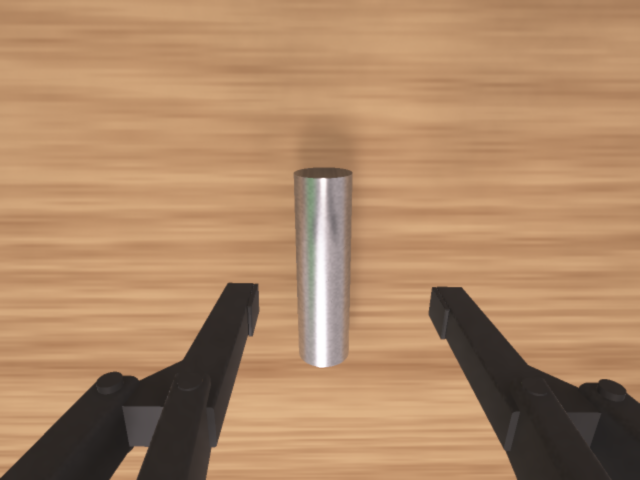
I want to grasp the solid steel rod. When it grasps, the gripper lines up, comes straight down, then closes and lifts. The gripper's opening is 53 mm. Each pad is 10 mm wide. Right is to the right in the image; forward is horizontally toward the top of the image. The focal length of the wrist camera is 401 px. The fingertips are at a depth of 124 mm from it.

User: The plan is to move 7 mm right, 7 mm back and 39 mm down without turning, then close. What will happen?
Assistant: It's held firmly, and lifts cleanly.
